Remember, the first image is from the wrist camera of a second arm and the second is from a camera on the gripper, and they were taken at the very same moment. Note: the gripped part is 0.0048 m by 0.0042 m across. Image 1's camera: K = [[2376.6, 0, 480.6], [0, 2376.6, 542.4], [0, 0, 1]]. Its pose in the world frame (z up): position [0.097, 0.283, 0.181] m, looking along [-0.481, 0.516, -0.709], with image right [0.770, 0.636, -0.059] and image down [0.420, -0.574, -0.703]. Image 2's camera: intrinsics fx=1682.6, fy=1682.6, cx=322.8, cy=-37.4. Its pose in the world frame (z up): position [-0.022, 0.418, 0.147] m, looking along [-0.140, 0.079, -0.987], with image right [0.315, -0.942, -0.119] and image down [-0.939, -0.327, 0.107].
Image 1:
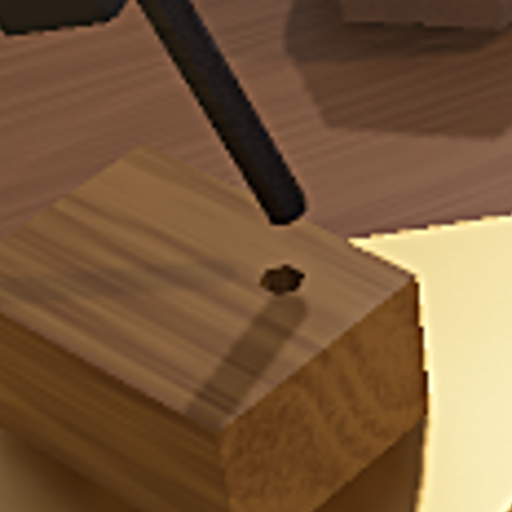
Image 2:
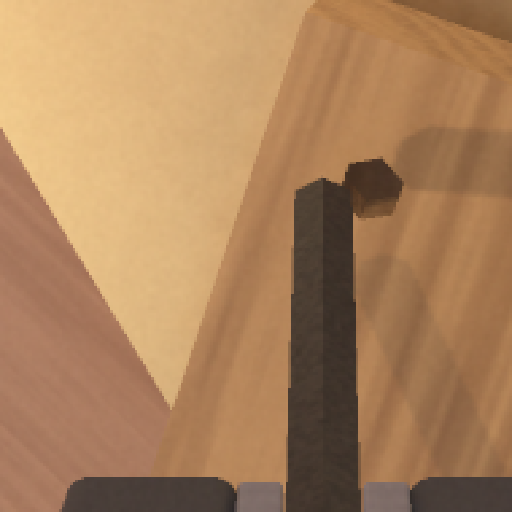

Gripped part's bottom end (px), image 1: (290, 212)
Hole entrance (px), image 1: (282, 279)
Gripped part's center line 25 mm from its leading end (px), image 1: (179, 26)
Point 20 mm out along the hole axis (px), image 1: (258, 126)
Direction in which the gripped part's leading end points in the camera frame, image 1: [0.39, 0.65, 0.65]
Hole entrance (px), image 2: (370, 189)
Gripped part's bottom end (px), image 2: (323, 202)
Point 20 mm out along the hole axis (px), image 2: (343, 261)
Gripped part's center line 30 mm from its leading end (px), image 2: (323, 489)
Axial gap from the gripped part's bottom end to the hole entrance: 7.1 mm
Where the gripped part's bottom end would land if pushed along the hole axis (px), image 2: (334, 180)
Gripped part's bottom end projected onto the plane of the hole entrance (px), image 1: (297, 264)

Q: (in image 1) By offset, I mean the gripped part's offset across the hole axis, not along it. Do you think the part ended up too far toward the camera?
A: No

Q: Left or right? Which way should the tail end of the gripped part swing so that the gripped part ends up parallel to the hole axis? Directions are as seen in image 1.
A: Right

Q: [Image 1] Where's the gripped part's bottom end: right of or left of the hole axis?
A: Right

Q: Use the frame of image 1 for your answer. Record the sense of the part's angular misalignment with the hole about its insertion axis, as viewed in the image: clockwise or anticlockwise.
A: anticlockwise

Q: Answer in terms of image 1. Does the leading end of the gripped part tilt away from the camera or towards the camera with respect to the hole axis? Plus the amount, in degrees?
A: Towards, 3.6°

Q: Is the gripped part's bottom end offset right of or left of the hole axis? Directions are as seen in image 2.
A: Left

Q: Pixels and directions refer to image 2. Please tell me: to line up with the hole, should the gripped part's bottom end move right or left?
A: Right

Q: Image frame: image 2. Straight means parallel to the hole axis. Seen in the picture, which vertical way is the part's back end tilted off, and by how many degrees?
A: Down, 18.5°
